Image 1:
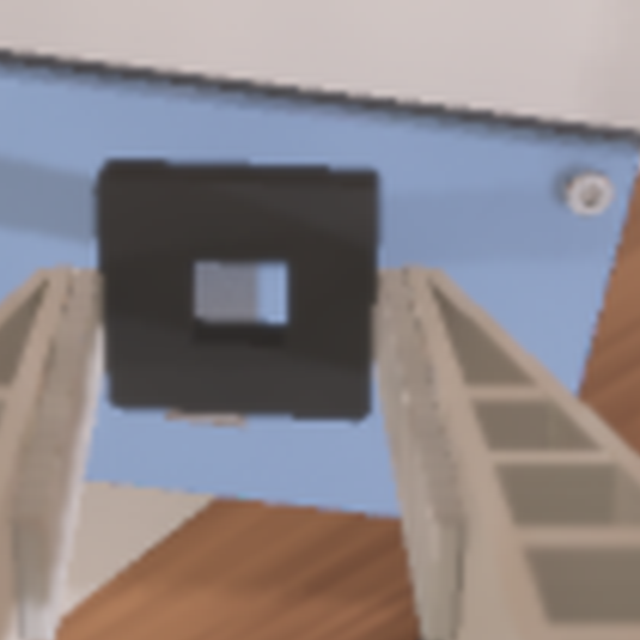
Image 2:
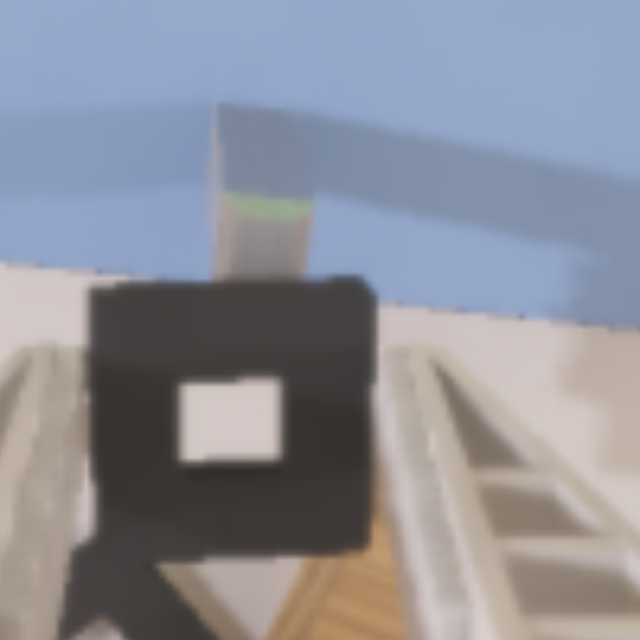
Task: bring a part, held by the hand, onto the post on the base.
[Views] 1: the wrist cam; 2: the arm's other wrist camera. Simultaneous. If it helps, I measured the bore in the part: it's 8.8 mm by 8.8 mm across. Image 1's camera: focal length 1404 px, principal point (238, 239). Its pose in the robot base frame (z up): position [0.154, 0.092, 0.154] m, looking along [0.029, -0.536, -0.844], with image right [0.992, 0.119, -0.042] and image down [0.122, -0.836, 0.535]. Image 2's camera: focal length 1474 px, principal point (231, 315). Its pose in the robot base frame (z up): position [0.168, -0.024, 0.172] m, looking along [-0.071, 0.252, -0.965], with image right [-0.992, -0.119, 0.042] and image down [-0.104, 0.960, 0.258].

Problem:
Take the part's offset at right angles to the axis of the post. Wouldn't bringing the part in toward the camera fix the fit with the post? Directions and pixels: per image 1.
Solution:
No
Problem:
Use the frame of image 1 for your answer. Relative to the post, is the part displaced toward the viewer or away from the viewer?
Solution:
Toward the viewer
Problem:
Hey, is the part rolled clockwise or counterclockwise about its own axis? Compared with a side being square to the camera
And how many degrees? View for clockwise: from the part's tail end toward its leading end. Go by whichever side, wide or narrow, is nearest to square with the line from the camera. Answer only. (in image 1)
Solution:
8.5 degrees counterclockwise
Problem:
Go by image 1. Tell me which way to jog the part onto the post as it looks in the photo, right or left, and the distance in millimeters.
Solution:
Left, 2 millimeters
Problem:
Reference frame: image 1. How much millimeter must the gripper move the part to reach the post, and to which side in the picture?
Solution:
2 mm to the left
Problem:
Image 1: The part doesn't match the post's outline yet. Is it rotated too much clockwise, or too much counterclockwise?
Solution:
It's rotated too much counterclockwise.
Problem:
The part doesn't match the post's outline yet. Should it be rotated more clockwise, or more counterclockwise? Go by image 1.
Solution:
It should be rotated more clockwise.
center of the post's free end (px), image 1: (209, 397)
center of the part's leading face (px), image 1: (241, 281)
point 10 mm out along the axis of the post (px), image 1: (205, 454)
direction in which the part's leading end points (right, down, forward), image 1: [0.09, -0.51, 0.86]
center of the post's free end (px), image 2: (264, 247)
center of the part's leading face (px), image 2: (229, 413)
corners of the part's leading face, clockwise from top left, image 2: (84, 283), (369, 274), (363, 534), (93, 546)
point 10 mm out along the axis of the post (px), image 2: (269, 286)
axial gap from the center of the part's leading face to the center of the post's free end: 3 mm
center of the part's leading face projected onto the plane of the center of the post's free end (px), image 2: (228, 398)
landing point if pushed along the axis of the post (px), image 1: (241, 266)
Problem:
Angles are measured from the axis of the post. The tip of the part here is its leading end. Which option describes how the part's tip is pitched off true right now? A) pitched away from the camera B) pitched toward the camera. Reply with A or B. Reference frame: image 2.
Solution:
A
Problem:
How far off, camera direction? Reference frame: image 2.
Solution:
14 mm too far from the camera.
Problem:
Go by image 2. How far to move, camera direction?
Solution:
14 mm toward the camera.
